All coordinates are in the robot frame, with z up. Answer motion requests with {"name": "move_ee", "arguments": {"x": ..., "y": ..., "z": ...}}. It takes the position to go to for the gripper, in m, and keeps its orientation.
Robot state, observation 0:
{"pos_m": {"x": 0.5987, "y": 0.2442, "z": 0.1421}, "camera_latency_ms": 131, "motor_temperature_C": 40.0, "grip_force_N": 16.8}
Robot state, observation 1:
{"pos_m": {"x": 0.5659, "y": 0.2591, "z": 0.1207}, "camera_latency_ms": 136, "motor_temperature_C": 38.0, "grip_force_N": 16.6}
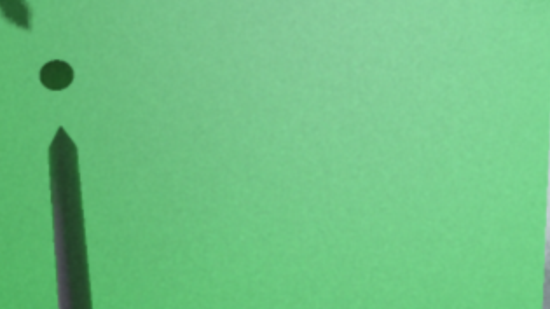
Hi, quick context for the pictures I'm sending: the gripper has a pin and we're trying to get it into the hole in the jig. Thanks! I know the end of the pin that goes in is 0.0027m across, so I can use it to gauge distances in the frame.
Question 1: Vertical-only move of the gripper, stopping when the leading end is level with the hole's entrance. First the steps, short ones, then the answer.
Now at {"x": 0.5659, "y": 0.2591, "z": 0.1207}
Move by {"x": 0.0000, "y": 0.0000, "z": -0.0104}
x: 0.5659 + 0.0000 = 0.5659
y: 0.2591 + 0.0000 = 0.2591
z: 0.1207 - 0.0104 = 0.1103
Answer: {"name": "move_ee", "arguments": {"x": 0.5659, "y": 0.2591, "z": 0.1103}}
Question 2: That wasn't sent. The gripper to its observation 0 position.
{"name": "move_ee", "arguments": {"x": 0.5987, "y": 0.2442, "z": 0.1421}}
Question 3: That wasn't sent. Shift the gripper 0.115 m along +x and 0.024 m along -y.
{"name": "move_ee", "arguments": {"x": 0.6809, "y": 0.2351, "z": 0.1207}}
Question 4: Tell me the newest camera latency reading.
136 ms
